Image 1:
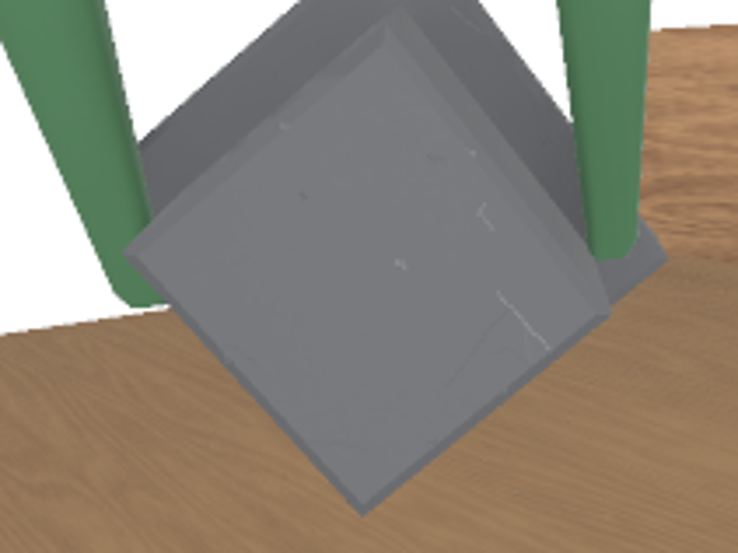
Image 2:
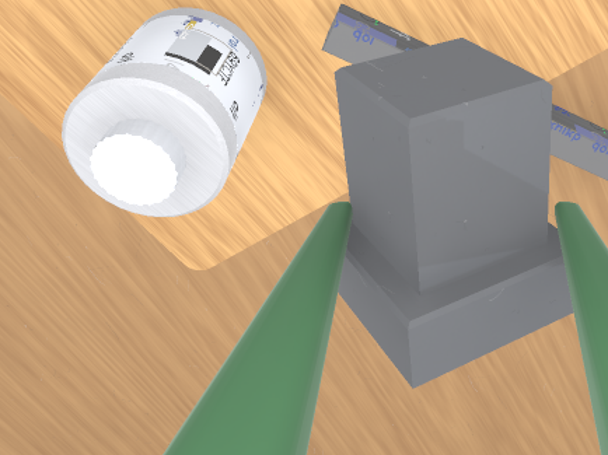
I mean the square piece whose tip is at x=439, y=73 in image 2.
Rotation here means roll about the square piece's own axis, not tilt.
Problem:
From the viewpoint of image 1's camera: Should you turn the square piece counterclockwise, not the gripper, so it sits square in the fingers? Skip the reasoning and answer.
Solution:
no
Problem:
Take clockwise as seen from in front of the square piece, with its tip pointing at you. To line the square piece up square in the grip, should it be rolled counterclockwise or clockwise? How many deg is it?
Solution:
32° clockwise
